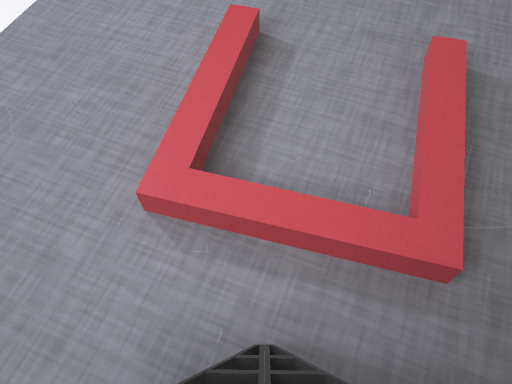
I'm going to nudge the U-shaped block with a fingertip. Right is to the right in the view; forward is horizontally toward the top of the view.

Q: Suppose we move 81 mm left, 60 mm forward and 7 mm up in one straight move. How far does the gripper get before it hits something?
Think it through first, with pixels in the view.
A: Path of the gripper's tip: (264, 351) to (63, 194)
Height above the table: 7 mm to 14 mm
Nothing is in the way.
Answer: All the way
